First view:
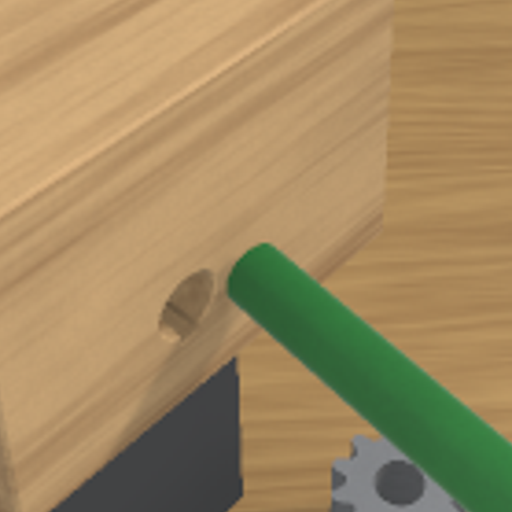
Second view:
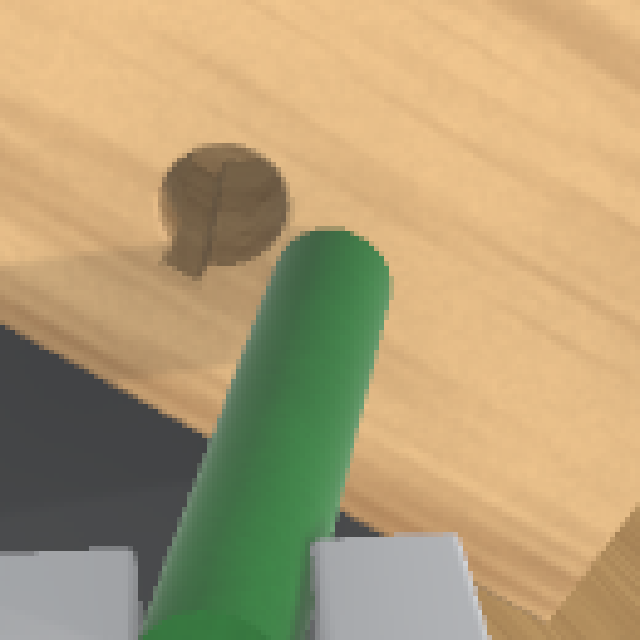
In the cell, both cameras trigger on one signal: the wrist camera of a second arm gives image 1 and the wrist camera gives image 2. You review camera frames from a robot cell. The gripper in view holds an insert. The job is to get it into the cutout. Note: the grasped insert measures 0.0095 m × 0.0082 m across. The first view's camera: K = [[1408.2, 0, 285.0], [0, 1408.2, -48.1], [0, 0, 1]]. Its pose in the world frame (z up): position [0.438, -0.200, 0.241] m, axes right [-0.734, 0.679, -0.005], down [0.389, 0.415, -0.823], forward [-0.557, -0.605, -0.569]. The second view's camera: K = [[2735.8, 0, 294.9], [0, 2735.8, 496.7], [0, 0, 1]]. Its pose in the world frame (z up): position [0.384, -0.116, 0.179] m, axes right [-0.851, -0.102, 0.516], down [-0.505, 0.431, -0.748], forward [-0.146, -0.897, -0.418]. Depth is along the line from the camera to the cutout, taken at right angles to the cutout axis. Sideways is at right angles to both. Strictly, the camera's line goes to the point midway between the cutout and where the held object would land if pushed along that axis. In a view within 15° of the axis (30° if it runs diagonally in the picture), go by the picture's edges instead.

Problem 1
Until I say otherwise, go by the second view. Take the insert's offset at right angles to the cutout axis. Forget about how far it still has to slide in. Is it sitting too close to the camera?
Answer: No

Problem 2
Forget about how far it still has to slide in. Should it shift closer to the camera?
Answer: Yes

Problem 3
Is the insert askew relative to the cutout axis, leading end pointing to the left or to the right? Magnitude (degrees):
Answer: right, 4.8°

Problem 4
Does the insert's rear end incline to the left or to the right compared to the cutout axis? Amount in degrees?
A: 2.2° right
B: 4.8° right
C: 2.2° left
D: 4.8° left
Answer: D

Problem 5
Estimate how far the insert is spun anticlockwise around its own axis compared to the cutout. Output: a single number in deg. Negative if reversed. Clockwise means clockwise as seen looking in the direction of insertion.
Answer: 32.8

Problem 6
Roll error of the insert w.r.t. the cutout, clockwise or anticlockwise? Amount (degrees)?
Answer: anticlockwise, 32.8°

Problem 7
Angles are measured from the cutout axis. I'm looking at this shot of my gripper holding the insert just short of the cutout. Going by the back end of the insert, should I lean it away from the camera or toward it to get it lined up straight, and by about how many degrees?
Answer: Away from the camera, 2.6°
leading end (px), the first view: (252, 272)
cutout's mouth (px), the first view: (188, 305)
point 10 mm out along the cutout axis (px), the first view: (250, 352)
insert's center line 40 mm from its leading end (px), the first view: (505, 490)
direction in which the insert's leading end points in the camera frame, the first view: [-0.66, -0.42, 0.62]
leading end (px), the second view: (331, 285)
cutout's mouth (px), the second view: (222, 208)
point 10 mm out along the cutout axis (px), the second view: (212, 266)
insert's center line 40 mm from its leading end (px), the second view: (254, 538)
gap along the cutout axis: 1.6 mm
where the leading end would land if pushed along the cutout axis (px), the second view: (332, 276)
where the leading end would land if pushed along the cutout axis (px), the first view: (242, 265)
